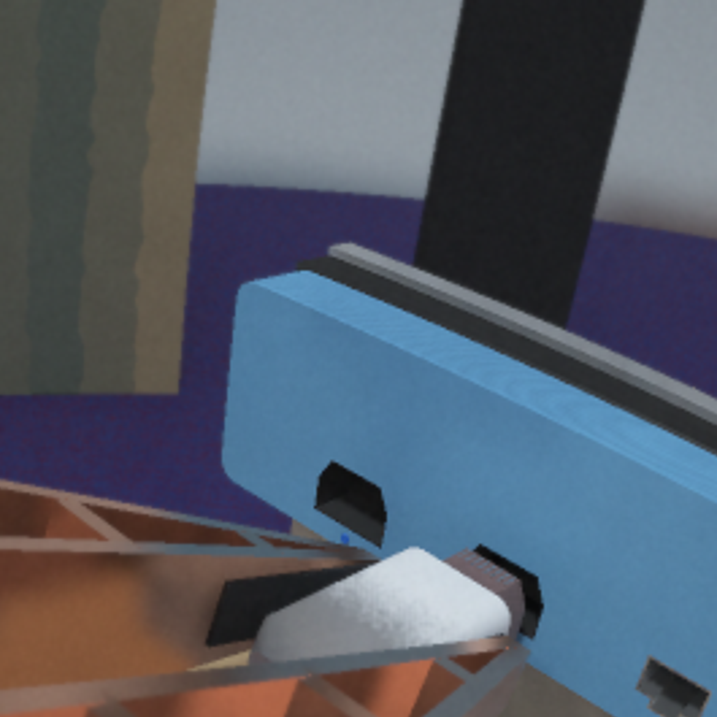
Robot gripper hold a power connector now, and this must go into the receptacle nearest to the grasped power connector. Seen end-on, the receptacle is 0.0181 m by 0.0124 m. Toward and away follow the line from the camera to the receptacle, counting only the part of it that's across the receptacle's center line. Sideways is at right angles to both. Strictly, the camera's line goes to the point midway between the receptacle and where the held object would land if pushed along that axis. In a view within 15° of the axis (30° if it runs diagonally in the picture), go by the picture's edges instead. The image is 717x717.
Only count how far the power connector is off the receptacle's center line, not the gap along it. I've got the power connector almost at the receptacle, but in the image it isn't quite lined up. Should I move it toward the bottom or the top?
bottom
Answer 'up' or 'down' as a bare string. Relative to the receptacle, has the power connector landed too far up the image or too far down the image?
up
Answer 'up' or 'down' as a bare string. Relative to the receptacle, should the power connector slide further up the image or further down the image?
down
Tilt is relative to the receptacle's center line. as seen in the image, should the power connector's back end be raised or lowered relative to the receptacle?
it should be lowered.
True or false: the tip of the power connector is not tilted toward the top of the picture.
True
